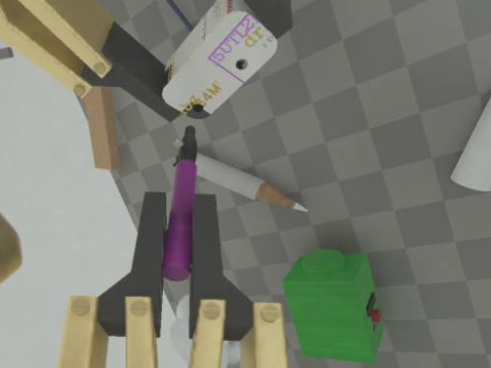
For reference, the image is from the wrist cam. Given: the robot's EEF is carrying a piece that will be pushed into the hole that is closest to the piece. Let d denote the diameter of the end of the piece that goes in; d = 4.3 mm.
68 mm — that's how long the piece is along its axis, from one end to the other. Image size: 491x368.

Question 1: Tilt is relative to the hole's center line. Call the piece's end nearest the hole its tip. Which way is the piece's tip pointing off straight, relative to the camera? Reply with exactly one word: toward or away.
away
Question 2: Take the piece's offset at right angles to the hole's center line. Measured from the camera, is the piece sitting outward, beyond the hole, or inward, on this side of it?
Outward
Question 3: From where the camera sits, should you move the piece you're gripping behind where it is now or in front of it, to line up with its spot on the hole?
In front
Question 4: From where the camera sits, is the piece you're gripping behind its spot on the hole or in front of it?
Behind
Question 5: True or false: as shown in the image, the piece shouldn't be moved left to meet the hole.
True
